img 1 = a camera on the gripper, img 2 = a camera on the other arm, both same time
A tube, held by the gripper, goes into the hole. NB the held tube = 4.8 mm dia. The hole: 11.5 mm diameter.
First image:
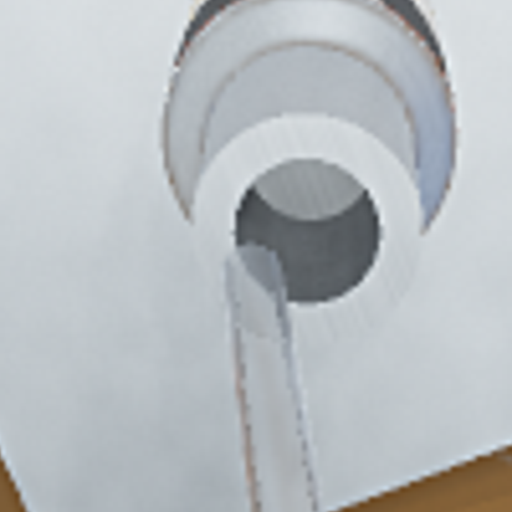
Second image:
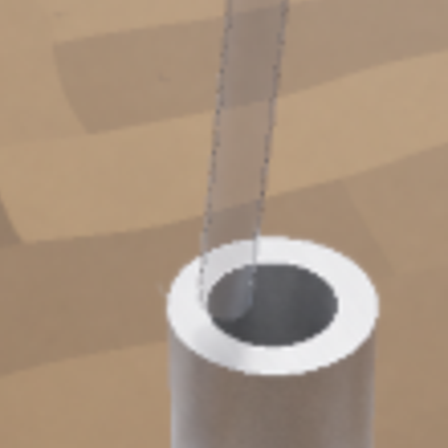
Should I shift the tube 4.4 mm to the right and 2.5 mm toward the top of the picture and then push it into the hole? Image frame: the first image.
Not yet. Swing the tube's tail end 4.2° to the left and 7.4° toward the top of the picture, pivoting on its tip. Then make that move, and slide it straight in.
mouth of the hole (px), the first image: [307, 231]
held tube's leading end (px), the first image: [251, 273]
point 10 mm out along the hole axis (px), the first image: [306, 262]
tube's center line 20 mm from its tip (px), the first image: [266, 374]
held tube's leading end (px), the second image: [224, 298]
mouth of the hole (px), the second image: [272, 304]
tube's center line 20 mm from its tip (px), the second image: [243, 129]
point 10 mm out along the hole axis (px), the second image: [272, 213]
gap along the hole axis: 3.0 mm
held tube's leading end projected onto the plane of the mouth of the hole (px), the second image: [224, 325]
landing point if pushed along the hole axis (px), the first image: [252, 264]
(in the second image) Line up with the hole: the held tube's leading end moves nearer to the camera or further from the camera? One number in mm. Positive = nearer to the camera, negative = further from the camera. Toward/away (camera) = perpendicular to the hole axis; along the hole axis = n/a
-2.9
